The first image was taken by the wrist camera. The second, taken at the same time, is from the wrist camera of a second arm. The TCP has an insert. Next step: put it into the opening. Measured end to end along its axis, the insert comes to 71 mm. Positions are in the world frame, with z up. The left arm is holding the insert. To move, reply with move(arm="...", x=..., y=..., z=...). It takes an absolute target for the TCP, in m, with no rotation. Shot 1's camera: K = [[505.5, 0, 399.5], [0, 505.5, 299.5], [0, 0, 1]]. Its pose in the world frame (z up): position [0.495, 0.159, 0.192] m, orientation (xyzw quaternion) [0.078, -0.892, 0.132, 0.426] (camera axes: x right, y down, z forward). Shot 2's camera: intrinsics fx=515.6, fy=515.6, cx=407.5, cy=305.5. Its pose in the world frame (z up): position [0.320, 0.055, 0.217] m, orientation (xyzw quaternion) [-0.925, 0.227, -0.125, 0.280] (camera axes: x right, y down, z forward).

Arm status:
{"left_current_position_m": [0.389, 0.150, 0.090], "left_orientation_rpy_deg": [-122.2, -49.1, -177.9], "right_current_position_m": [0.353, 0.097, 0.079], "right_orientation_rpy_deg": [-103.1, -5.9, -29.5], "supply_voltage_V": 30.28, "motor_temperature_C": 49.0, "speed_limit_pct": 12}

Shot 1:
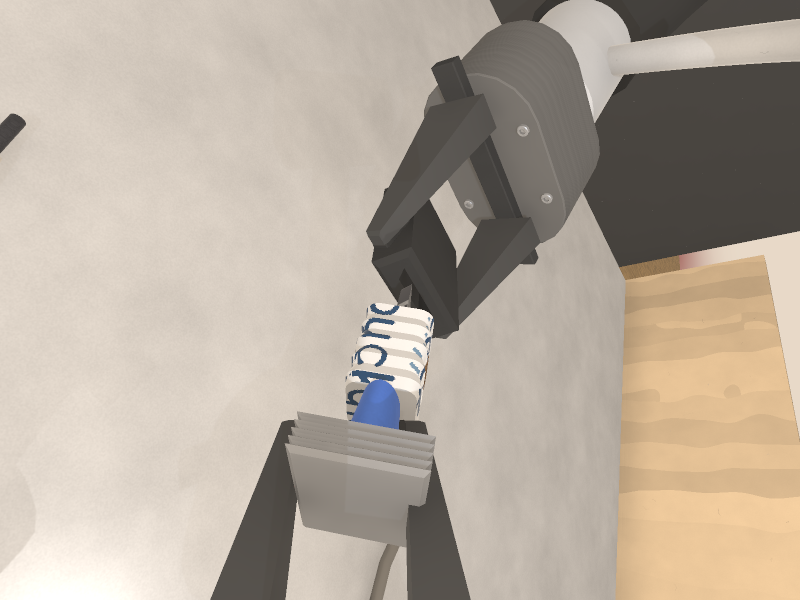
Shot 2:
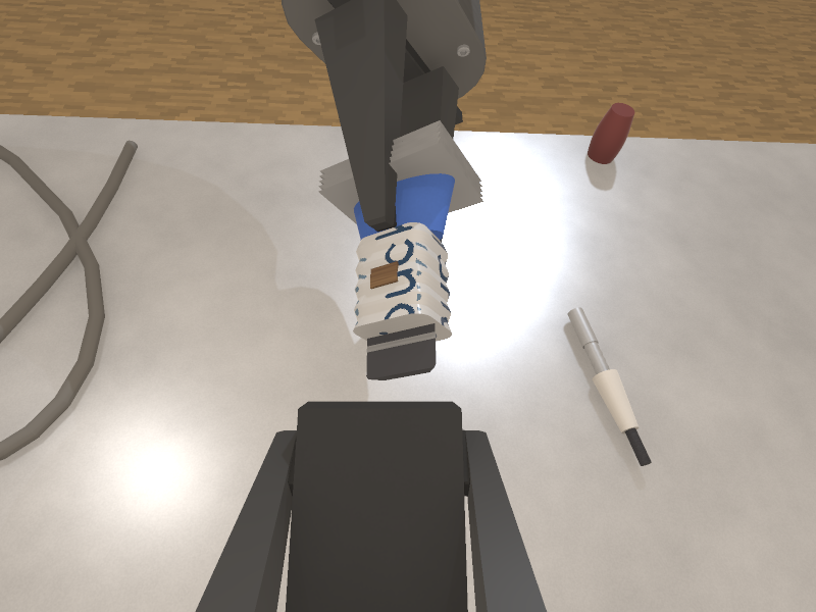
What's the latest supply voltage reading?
30.28 V
